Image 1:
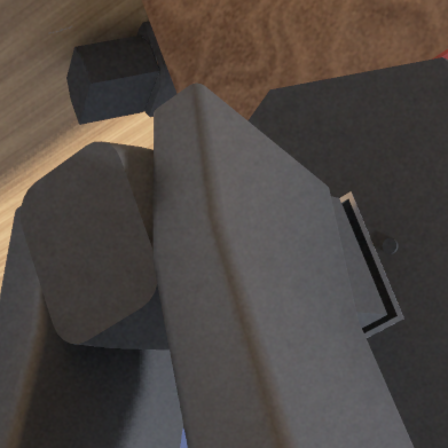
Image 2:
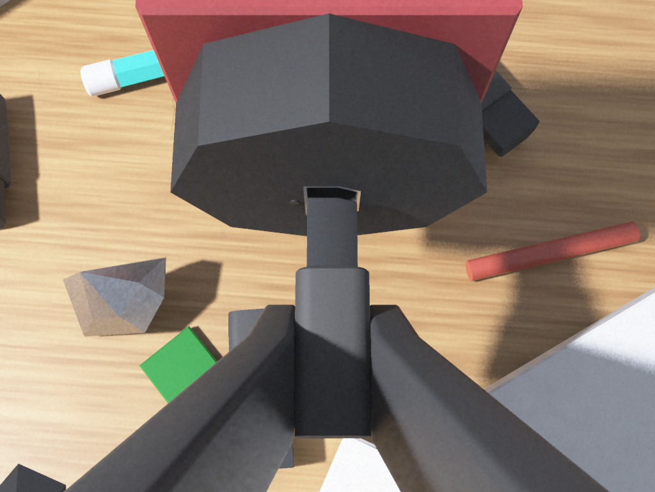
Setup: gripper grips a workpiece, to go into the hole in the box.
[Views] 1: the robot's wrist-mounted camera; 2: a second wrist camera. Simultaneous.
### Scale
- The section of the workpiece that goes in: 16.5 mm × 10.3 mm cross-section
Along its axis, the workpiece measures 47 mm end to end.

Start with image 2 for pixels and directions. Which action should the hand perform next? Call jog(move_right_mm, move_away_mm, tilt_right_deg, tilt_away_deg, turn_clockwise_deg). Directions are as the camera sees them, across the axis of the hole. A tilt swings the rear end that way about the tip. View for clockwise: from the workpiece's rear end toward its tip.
jog(0.0, 0.0, 0, 0, 0)
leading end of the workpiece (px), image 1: [331, 273]
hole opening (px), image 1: [339, 274]
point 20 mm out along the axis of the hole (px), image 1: [252, 264]
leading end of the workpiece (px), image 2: [332, 210]
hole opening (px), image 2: [332, 201]
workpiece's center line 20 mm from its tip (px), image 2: [332, 301]
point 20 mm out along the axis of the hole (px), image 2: [332, 291]
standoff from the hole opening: 2 mm
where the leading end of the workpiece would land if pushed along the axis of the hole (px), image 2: [332, 201]
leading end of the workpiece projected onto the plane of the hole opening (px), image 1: [339, 274]
